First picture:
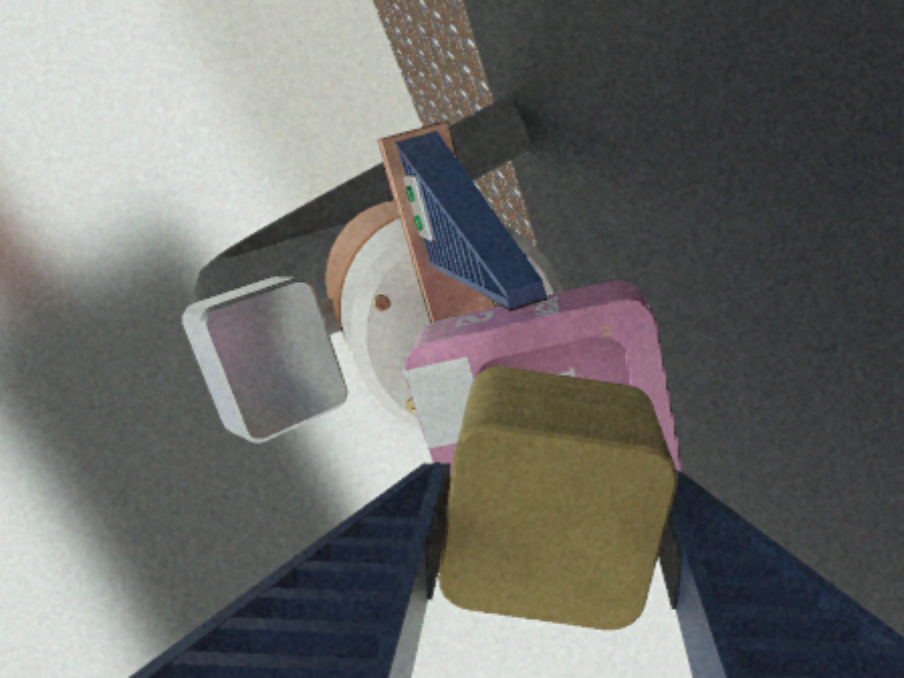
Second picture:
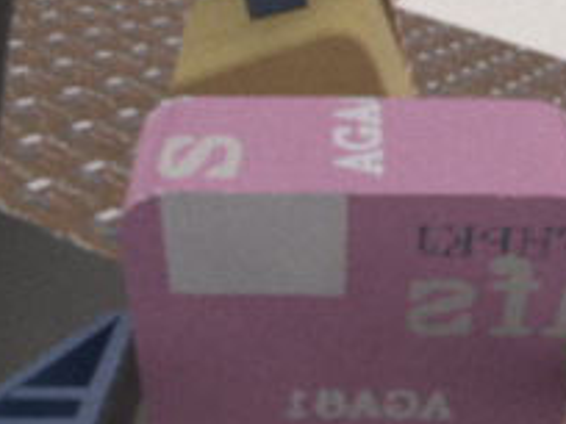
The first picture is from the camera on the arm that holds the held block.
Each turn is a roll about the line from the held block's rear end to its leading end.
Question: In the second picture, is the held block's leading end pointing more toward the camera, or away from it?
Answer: toward
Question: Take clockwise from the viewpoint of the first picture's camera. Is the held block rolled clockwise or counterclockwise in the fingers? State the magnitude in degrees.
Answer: clockwise, 7°
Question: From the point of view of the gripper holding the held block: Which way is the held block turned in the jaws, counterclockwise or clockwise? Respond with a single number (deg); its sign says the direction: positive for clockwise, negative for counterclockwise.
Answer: 7
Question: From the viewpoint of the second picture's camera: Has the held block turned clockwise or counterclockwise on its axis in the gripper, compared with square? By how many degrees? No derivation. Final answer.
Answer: counterclockwise, 7°
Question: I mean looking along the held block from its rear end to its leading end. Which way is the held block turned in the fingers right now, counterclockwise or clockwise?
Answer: clockwise
